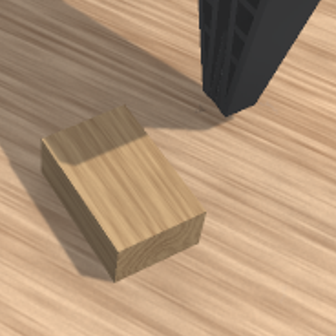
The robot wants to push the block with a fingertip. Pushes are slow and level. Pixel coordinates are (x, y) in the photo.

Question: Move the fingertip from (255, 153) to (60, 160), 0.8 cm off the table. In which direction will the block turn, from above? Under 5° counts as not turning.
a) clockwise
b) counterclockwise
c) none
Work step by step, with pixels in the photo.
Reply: In the photo, it goes mostly left.
The center of mass is at (119, 190).
The push's line passes above the center of mass.
Pushing left, above the center of mass, turns it counterclockwise.
Answer: b
